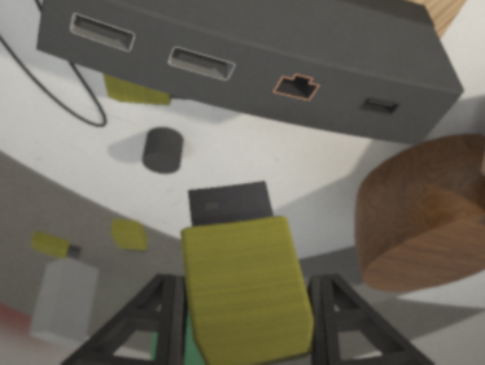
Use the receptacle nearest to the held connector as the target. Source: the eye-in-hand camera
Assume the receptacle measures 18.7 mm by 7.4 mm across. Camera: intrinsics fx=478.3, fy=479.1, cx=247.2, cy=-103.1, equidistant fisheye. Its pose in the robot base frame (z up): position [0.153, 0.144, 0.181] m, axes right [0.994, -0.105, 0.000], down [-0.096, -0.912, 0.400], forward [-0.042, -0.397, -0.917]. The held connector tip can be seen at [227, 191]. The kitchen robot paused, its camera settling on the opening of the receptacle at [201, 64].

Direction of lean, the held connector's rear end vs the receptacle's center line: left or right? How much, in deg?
right, 10°
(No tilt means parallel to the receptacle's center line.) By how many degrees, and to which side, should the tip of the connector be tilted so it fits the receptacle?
10° to the right
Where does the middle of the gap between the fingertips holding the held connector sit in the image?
[247, 285]
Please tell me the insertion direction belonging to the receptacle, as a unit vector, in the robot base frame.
[0.00, 0.00, -1.00]
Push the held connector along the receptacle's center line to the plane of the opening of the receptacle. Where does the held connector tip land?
[231, 64]
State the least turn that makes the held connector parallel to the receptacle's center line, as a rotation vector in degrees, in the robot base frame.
[-4, -9, 0]
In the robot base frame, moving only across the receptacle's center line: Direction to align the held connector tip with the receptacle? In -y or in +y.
+y
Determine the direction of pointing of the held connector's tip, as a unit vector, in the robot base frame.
[-0.16, 0.08, -0.98]
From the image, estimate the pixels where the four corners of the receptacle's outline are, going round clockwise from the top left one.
[174, 46], [235, 64], [226, 80], [168, 63]
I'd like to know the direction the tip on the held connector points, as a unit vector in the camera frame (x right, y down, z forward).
[-0.16, -0.45, 0.88]
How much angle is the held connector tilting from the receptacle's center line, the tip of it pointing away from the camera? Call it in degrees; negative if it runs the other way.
-3
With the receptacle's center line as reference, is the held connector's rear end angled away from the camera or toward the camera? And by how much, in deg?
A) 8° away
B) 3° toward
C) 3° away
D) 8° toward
C
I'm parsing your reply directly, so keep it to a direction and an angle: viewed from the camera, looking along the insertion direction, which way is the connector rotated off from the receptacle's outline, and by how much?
counterclockwise 21°
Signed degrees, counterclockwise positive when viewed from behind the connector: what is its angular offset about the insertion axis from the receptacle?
+21
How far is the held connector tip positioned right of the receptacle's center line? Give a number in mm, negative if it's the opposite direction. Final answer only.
9.1
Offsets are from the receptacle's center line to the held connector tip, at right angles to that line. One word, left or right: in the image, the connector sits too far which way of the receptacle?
right
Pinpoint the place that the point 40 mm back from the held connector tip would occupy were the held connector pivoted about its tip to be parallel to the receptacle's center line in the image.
[221, 354]
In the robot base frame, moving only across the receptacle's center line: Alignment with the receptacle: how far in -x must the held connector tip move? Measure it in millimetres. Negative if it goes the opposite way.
9.0
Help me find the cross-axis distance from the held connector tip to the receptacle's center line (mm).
9.1 mm
